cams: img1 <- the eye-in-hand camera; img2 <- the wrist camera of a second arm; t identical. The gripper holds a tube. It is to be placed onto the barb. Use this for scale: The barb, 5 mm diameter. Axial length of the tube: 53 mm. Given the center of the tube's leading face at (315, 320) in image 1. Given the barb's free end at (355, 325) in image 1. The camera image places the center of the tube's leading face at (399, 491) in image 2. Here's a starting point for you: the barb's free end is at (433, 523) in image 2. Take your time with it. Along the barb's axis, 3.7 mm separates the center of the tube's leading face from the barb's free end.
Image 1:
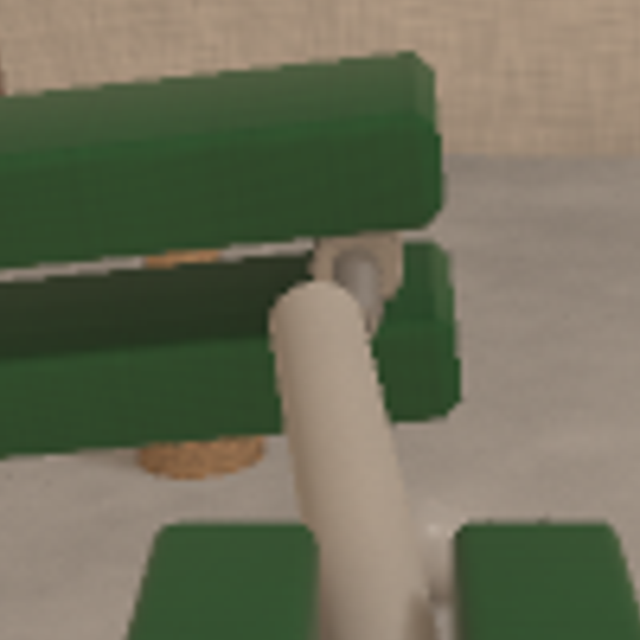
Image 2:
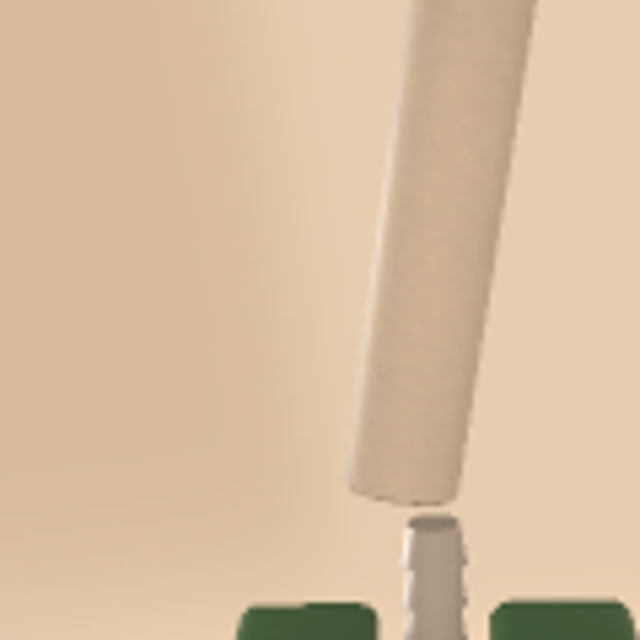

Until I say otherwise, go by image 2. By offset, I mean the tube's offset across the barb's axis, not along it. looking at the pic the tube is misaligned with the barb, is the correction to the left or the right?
to the right
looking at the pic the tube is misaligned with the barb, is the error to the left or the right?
to the left
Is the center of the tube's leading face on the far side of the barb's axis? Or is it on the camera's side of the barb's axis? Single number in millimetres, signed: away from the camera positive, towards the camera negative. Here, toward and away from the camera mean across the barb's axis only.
-3.2
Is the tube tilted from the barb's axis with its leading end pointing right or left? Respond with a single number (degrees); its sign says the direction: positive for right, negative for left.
-9.3
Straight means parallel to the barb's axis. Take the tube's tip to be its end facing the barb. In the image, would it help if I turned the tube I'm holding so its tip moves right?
Yes
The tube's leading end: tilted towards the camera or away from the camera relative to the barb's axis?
Towards
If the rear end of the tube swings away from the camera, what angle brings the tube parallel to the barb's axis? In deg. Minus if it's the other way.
-6.6
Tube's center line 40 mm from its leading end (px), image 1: (374, 618)
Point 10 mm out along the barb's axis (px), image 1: (354, 372)
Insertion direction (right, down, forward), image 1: [0.03, -0.49, 0.87]
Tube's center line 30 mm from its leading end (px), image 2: (465, 40)
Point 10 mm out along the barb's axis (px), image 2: (431, 391)
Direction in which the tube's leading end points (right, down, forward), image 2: [-0.14, 0.94, 0.32]
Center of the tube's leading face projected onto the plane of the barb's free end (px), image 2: (400, 539)
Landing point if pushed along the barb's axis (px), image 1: (317, 304)
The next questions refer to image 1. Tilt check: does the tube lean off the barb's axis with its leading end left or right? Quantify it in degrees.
Left, 8.0°
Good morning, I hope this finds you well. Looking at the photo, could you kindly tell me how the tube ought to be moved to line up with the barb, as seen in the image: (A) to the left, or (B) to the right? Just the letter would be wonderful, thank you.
B
